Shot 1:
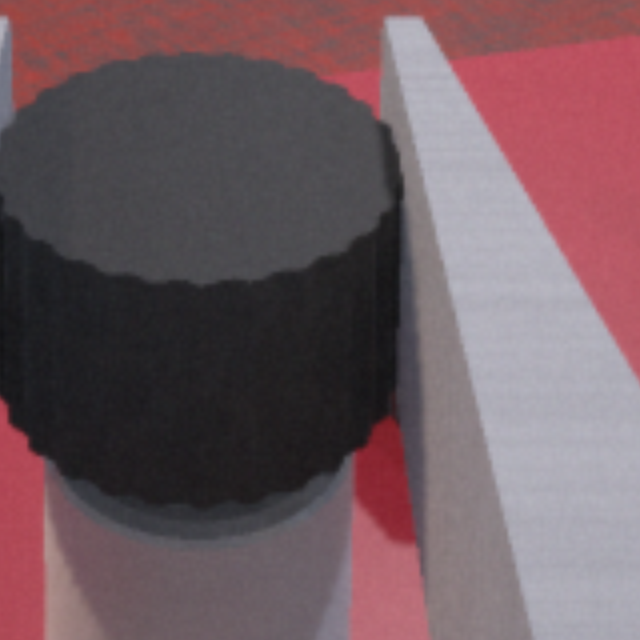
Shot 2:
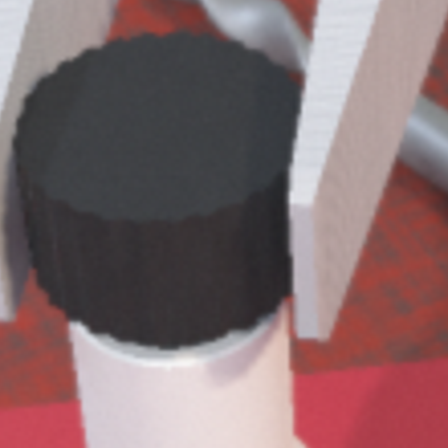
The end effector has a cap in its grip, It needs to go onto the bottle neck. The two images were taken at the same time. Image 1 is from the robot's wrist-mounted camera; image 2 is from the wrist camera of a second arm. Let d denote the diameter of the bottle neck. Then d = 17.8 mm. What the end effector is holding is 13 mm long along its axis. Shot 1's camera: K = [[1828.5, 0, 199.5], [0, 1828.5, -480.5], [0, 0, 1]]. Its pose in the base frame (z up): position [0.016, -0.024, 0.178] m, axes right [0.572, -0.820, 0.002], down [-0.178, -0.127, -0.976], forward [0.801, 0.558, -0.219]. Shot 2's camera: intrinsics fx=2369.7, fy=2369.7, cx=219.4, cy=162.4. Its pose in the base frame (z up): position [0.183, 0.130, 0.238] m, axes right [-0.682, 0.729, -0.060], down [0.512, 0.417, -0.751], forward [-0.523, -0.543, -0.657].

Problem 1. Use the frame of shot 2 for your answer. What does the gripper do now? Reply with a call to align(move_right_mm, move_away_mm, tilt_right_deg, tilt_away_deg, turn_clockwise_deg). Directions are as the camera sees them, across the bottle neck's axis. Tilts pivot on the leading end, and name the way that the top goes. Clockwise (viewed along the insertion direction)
align(-0.2, 0.0, 0, 0, 0)
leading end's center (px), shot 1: (196, 359)
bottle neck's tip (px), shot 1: (198, 426)
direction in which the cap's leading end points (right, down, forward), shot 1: [0.00, 0.97, 0.22]
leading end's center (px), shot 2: (173, 245)
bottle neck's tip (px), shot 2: (175, 285)
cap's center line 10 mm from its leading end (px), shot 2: (163, 151)
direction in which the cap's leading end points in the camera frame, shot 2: [0.06, 0.75, 0.65]
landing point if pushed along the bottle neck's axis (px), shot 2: (177, 285)
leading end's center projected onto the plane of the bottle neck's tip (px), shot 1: (195, 426)

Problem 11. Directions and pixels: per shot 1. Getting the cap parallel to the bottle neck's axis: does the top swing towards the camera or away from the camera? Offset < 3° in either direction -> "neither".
neither
